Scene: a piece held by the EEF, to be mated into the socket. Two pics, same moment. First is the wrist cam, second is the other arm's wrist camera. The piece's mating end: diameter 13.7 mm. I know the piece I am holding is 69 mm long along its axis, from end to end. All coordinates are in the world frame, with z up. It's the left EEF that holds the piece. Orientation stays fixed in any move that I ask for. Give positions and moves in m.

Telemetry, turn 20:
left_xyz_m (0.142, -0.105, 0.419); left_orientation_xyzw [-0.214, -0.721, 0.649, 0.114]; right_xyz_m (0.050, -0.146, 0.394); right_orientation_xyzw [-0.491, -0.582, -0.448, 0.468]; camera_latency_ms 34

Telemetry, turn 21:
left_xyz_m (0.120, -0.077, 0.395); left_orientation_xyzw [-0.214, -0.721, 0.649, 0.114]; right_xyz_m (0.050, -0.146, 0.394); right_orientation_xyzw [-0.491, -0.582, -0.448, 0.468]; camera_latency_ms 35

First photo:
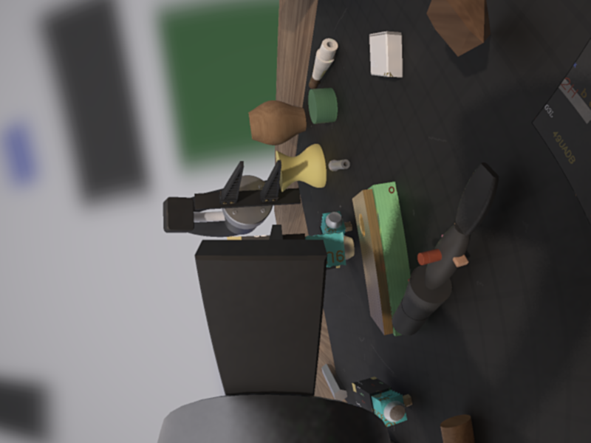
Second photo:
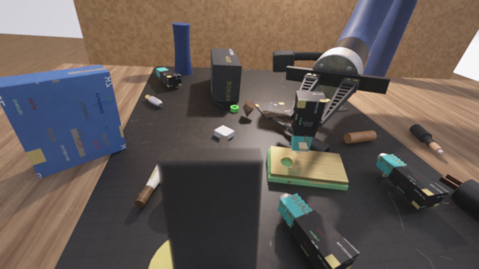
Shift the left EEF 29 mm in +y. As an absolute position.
(0.120, -0.048, 0.395)

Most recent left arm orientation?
[-0.214, -0.721, 0.649, 0.114]

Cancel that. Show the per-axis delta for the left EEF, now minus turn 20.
(-0.022, 0.028, -0.024)
